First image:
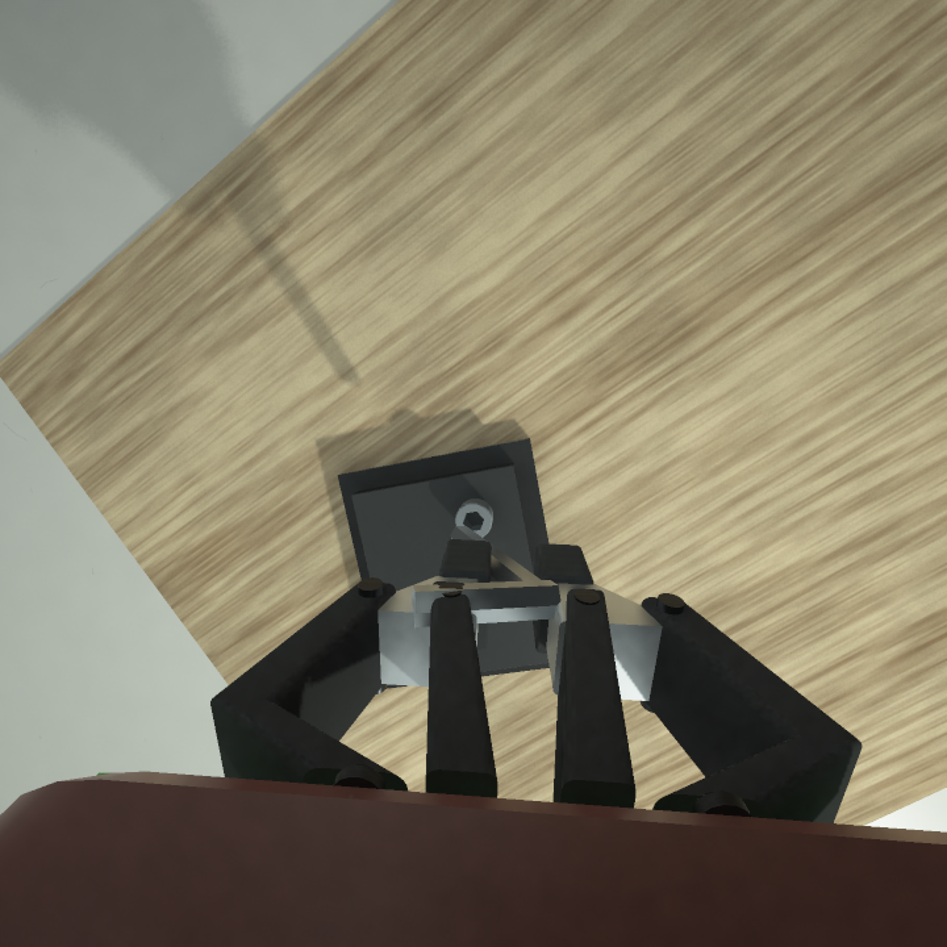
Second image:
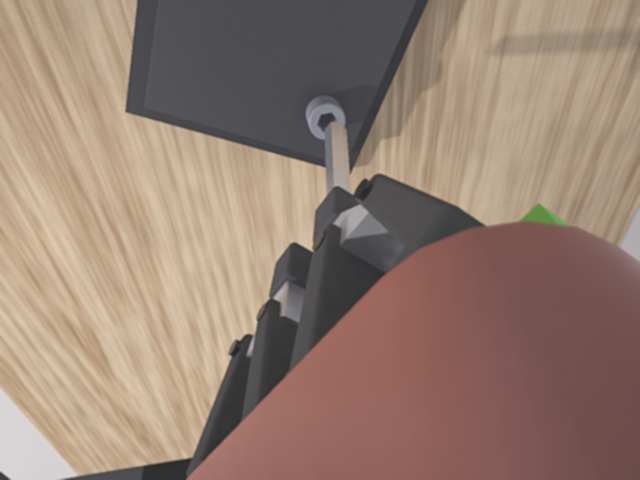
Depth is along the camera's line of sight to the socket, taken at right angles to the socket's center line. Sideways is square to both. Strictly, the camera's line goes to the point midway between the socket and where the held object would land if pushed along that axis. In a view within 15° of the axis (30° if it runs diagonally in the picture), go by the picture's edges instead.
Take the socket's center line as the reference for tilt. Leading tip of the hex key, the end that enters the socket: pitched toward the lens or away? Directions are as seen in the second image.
Toward the lens
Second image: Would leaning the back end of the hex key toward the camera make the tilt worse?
No
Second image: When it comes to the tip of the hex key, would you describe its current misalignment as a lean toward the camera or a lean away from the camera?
Toward
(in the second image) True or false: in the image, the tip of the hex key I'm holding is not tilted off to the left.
True
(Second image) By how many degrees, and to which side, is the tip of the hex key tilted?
14° to the right
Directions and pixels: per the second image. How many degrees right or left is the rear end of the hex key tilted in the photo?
14° left.
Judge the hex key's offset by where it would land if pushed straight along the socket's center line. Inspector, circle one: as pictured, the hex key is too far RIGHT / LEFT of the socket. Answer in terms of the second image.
Right
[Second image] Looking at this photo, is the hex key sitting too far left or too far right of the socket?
It's sitting too far right.
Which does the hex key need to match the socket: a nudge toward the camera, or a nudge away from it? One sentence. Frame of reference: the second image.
It needs a nudge away from the camera.
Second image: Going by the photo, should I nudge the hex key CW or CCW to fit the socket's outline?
Nudge it 13° CCW.
